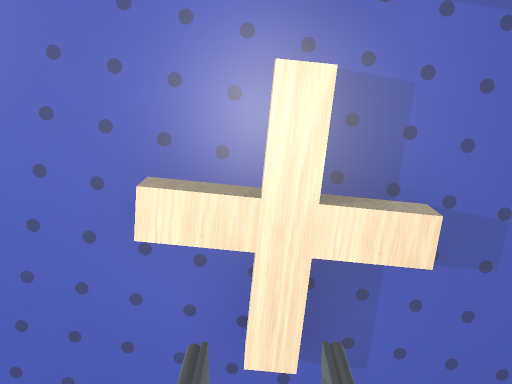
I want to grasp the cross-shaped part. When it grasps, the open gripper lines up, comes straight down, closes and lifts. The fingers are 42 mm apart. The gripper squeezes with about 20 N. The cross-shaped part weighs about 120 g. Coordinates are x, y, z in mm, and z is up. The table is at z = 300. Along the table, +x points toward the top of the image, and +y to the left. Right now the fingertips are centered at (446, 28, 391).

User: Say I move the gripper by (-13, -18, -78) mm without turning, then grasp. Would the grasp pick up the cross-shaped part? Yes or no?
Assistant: No

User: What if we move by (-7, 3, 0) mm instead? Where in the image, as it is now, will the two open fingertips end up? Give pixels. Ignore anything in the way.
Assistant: (201, 383) and (312, 382)

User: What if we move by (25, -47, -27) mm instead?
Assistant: (326, 276) and (427, 275)

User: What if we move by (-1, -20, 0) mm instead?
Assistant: (262, 371) and (374, 370)

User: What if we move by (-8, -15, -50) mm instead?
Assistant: (251, 319) and (338, 318)

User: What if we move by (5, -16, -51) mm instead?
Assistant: (252, 295) and (341, 294)

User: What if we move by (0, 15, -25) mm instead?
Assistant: (179, 332) and (278, 331)
